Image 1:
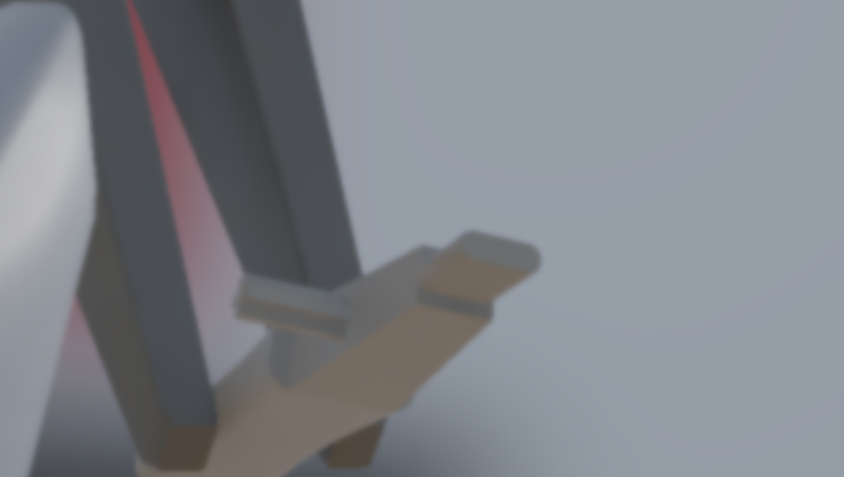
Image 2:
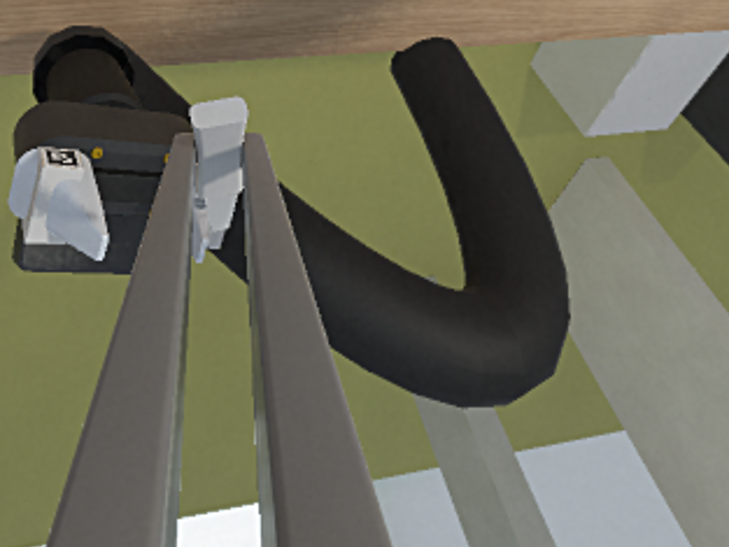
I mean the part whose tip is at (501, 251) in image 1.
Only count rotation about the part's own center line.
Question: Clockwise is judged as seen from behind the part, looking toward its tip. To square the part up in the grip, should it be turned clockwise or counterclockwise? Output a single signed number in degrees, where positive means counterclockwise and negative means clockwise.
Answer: -11
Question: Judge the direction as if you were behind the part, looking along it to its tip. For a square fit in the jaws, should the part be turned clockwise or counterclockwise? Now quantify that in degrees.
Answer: clockwise, 11 degrees
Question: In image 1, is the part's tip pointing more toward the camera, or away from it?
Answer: toward
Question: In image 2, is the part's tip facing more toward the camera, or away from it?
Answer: away
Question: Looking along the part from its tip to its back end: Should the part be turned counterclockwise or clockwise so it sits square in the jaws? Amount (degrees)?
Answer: counterclockwise, 11 degrees
